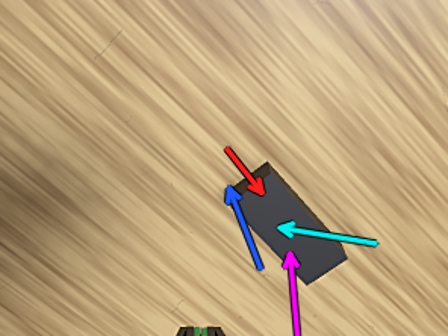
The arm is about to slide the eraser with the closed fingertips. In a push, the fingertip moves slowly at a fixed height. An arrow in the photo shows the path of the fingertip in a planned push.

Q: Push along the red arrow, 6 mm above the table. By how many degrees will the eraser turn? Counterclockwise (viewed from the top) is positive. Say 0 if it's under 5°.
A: 0
